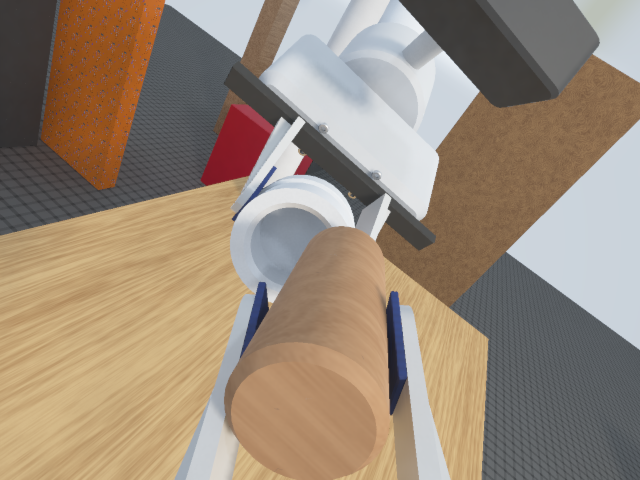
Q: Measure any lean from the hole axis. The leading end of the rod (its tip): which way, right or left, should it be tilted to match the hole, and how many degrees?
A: Left, 4°

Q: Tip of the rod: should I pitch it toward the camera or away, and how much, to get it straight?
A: Away, 4°

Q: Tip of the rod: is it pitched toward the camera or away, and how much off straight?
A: Toward, 4°

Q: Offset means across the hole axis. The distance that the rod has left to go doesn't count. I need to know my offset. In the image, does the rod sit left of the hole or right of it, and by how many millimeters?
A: Right of it, 18.7 mm
